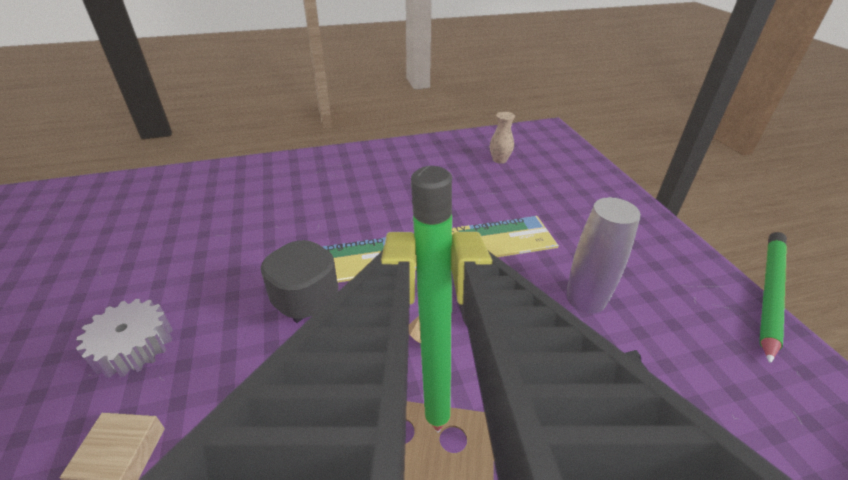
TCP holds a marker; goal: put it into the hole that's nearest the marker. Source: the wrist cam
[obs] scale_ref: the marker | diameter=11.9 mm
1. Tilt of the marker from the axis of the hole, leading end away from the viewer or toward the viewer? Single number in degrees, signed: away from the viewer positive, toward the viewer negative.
0
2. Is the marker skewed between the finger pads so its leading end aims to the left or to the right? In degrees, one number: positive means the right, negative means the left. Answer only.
3
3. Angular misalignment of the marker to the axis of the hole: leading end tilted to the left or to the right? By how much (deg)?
right, 3°
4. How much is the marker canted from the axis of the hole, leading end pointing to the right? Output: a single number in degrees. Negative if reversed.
3
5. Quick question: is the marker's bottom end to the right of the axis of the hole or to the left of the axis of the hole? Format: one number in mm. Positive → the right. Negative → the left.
-8
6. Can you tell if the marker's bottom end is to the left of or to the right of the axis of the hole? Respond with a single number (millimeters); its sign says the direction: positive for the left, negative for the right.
8
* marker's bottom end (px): (438, 431)
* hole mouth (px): (453, 438)
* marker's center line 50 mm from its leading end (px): (436, 369)
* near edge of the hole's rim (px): (452, 452)
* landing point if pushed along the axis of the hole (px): (437, 438)
